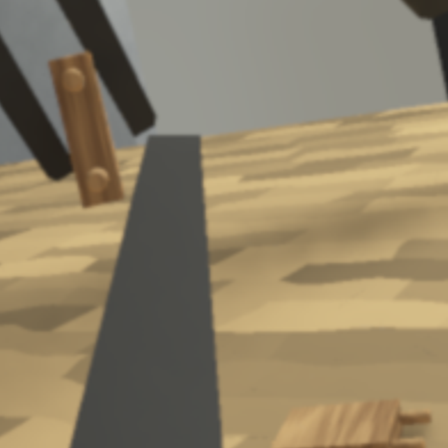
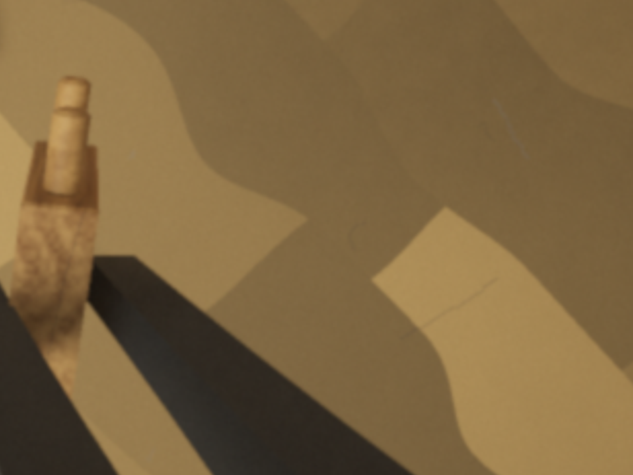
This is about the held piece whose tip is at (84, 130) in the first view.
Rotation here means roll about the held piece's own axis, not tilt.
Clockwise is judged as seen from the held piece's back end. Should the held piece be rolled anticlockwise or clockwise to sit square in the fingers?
Clockwise
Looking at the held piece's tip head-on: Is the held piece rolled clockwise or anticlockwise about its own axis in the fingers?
Clockwise
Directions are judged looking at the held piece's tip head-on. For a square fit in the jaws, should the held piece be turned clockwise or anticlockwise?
Anticlockwise
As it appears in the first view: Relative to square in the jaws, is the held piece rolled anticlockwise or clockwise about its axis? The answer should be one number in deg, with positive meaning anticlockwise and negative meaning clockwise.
-16
